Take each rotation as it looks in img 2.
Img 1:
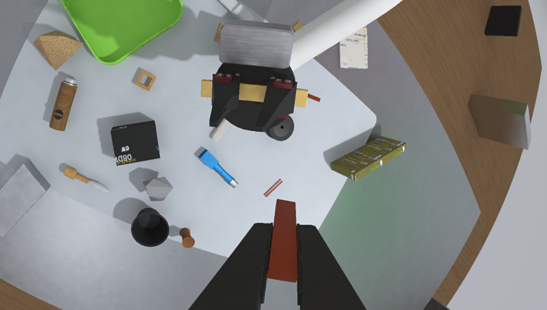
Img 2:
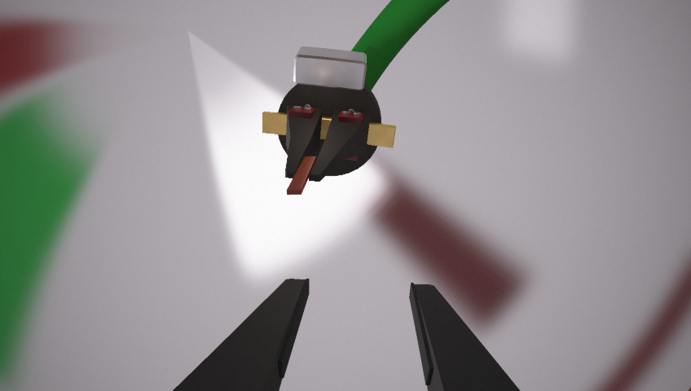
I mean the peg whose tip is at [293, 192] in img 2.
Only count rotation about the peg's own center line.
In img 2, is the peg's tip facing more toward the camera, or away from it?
Toward

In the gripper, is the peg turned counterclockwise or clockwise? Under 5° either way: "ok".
Counterclockwise
